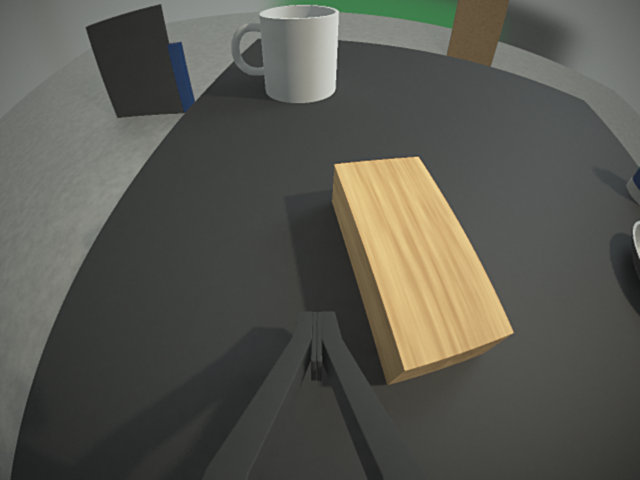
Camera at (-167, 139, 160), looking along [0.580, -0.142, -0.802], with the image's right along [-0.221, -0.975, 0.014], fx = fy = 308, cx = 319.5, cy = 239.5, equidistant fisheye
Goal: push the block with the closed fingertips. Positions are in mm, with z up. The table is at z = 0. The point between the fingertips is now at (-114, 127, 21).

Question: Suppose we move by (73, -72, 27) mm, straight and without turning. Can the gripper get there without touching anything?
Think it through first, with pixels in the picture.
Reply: Path of the gripper's tip: (316, 321) to (409, 162)
Height above the table: 21 mm to 49 mm
After 33 mm, a finger hits the block at (367, 255).
Answer: No.

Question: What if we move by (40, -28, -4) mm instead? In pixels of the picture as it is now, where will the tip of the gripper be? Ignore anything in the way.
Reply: (350, 249)

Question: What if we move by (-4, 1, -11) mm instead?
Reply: (317, 337)
